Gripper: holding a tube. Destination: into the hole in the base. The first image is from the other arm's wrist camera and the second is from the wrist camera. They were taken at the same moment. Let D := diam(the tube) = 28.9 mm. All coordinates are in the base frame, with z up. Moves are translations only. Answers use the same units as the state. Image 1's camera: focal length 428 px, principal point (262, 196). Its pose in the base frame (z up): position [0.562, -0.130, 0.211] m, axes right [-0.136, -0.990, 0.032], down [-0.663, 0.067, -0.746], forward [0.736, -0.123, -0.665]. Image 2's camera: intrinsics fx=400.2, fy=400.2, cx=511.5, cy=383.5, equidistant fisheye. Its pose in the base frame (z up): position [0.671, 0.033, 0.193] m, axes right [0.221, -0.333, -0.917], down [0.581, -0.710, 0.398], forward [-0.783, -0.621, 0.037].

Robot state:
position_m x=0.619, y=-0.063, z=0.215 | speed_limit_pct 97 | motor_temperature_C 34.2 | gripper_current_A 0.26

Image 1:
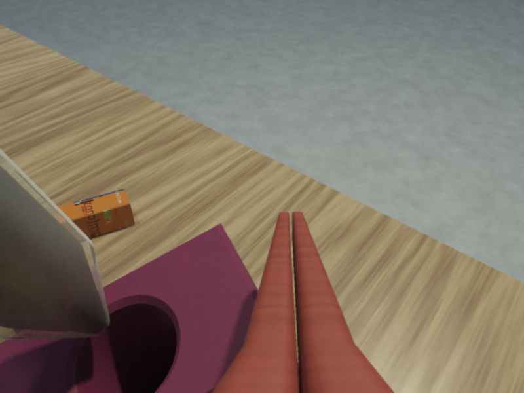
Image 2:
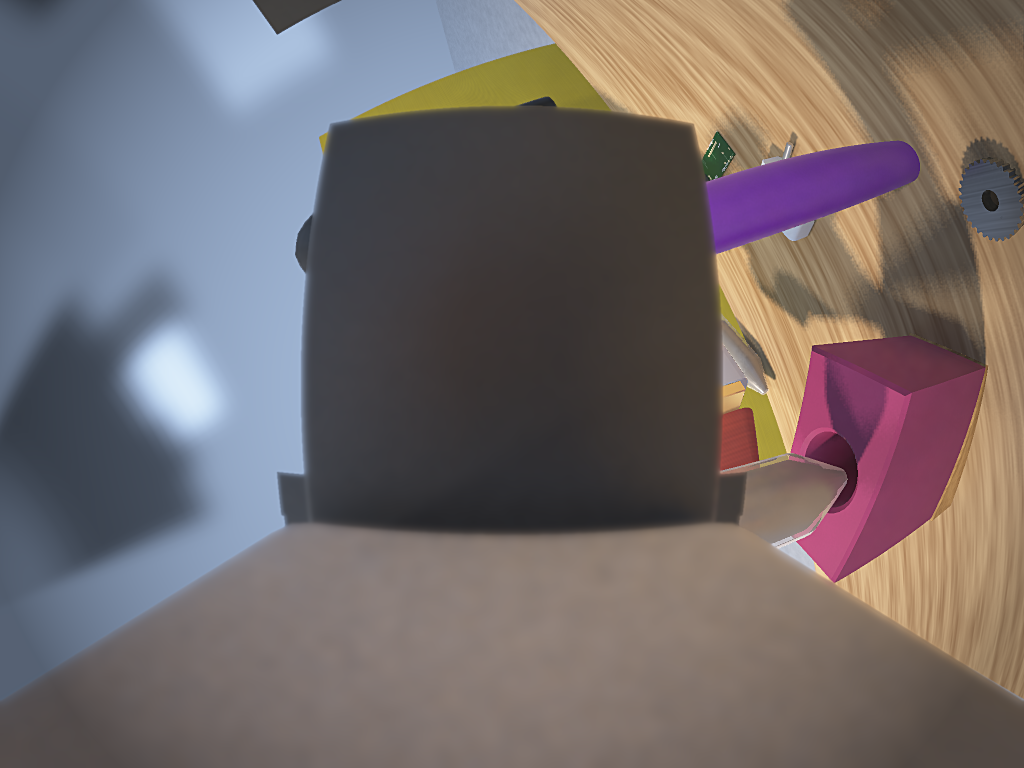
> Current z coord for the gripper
0.215 m

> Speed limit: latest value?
97%

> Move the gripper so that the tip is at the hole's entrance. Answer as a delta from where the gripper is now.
x=-0.008, y=-0.007, z=-0.002
